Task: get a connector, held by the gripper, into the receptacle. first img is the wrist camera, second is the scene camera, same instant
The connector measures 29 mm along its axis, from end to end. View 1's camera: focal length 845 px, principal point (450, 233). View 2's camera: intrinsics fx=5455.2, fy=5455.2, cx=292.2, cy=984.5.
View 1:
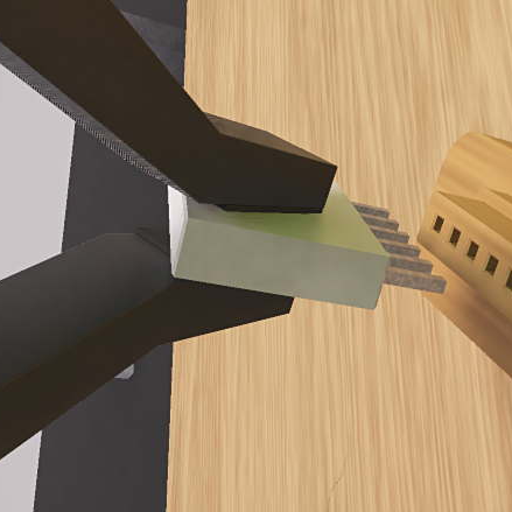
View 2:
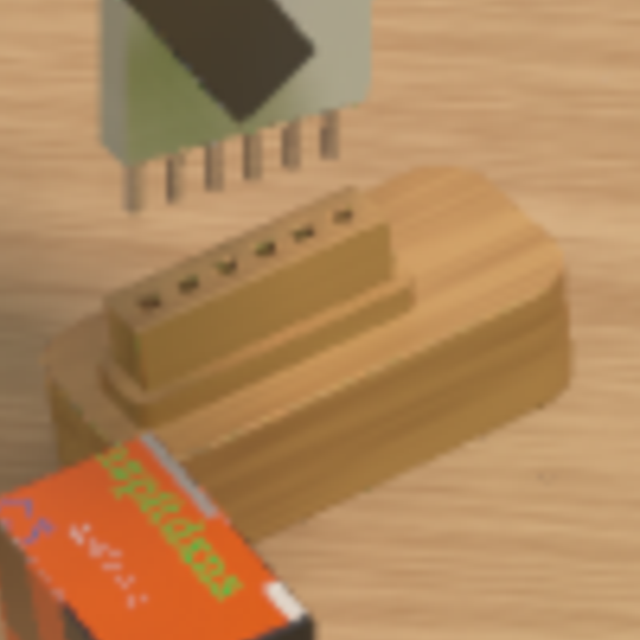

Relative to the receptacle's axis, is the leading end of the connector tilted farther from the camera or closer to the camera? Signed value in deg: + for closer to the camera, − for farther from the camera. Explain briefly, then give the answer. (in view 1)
Leading end at (411, 246)
20 mm back along its center line: (251, 214)
If it were straight, that would be at (259, 218)
The difference has a component of 10.8 px farther from the camera
At about 3.05 px/mm, that's 10.8 / 3.05 = 3.5 mm
Its rear end leans asin(3.5 / 20) = 10° that way, so its leading end points closer to the camera
Final answer: 10

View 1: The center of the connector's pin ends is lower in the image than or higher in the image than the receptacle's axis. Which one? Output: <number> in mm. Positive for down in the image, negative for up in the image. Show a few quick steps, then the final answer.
Leading end at (411, 246), receptacle at (480, 257)
Gap along the axis ≈ 10.6 mm
Pushed straight in, it lands at (480, 259)
Its miss has a component of 2.0 px down in the image
Scale that way ≈ 7.65 px/mm
Offset = 2.0 / 7.65 = 0.3 mm
Final answer: 0.3
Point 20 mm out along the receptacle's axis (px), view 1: (344, 231)
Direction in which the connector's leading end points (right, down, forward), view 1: [0.90, 0.19, 0.38]
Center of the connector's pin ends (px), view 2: (233, 183)
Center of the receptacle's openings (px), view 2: (246, 257)
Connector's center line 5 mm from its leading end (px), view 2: (233, 144)
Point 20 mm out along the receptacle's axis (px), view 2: (226, 116)
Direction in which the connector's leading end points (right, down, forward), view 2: [-0.02, 0.78, 0.62]
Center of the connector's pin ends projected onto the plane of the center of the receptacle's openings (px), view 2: (243, 257)

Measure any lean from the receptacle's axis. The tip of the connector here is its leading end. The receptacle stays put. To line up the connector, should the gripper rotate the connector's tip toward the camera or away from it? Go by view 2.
Rotate the tip 6° away from the camera.

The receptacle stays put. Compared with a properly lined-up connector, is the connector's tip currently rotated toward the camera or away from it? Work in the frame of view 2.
The tip is rotated 6° toward the camera.

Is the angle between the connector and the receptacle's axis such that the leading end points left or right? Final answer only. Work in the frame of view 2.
Left

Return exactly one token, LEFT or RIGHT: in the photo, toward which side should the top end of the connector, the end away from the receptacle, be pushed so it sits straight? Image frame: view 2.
LEFT
